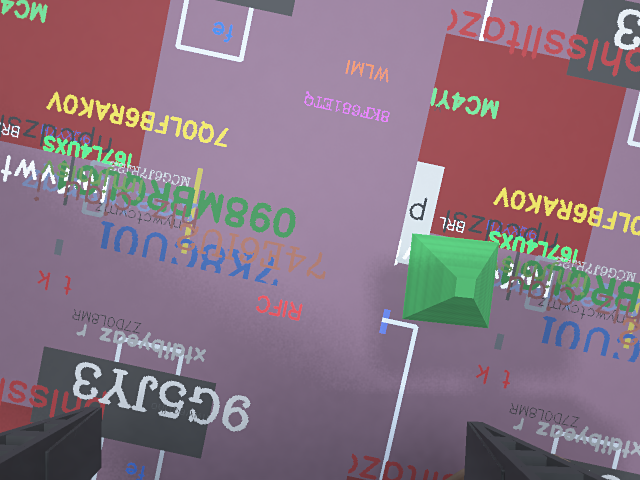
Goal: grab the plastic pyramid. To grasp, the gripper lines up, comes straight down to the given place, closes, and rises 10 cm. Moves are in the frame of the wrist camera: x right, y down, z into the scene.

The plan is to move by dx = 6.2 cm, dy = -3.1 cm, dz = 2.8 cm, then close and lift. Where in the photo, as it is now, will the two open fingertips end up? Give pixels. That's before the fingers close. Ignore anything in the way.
(317, 314) and (614, 325)

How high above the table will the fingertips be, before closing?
1.5 cm

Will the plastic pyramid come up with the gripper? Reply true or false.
false

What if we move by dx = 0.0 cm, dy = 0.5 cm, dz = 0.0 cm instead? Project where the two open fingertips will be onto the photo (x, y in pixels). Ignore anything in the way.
(101, 454) and (465, 469)
